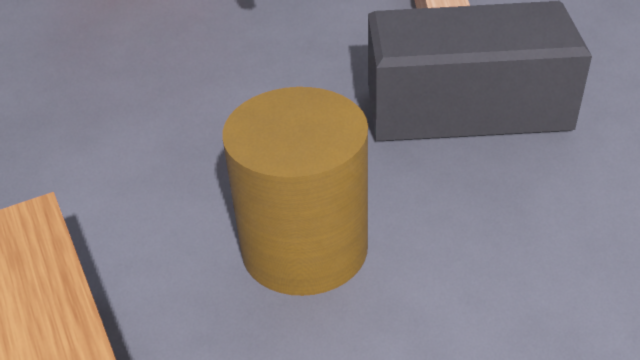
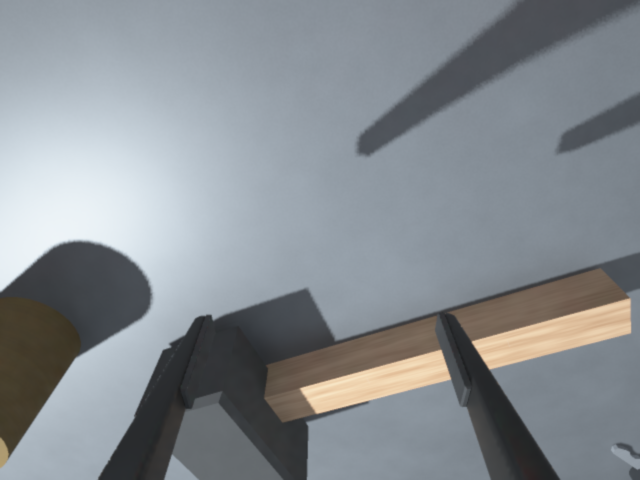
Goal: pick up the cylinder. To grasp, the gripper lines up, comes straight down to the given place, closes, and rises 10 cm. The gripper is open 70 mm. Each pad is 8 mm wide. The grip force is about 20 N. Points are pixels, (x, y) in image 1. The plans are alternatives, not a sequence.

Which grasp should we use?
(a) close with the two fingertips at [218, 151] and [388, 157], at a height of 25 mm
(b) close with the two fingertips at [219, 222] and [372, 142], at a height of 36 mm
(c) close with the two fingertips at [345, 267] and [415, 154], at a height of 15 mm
(b)

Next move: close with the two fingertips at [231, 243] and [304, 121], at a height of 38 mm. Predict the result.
It's held firmly, and lifts cleanly.

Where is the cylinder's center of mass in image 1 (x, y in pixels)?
[300, 191]

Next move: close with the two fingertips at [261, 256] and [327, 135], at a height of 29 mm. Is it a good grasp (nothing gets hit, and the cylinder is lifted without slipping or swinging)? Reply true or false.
true

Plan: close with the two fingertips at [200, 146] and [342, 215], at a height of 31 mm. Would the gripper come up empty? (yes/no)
yes
